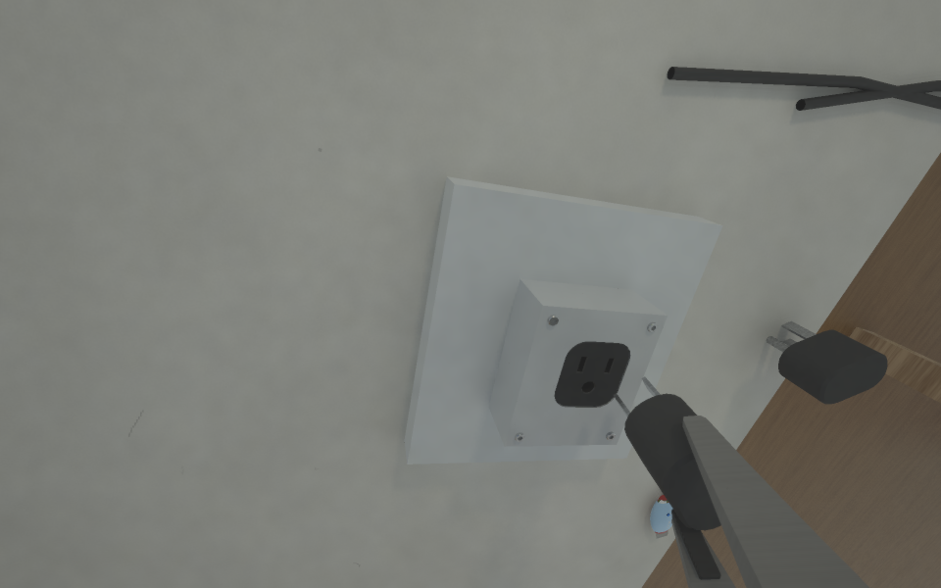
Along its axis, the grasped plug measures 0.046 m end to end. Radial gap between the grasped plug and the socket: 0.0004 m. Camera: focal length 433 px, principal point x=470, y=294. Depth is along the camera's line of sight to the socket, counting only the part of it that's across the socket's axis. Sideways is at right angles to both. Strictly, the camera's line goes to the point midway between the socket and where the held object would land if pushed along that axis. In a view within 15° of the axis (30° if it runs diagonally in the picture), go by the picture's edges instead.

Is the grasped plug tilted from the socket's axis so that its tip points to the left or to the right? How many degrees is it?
right, 3.4°

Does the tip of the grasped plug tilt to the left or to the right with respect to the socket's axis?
right

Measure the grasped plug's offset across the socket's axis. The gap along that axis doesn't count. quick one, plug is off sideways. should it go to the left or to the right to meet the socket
to the left

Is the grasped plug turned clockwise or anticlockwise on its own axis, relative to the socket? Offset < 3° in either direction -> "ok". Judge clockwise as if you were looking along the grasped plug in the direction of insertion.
anticlockwise

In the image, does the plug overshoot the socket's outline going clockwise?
No.

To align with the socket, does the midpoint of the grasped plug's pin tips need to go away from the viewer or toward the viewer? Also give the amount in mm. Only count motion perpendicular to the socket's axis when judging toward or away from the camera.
toward, 12 mm

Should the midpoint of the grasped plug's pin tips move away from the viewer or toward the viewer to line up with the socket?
toward
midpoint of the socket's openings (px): x=592, y=375
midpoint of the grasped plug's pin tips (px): x=635, y=398
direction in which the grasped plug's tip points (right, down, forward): [-0.15, -0.42, 0.90]
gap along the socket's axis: 12 mm
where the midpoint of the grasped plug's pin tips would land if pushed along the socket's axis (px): x=619, y=380
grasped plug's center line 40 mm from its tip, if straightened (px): x=706, y=476
